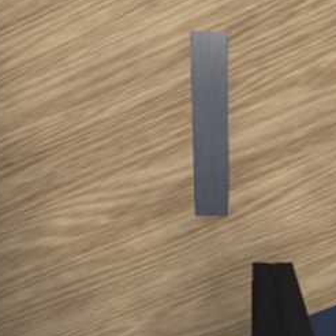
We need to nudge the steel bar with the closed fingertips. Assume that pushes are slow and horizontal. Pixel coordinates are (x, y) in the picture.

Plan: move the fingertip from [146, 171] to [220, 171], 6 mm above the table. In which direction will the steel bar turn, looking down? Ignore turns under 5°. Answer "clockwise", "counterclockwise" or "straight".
counterclockwise

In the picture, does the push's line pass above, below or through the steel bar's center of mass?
Below it

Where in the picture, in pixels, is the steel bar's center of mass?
[210, 126]

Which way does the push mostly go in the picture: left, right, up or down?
right
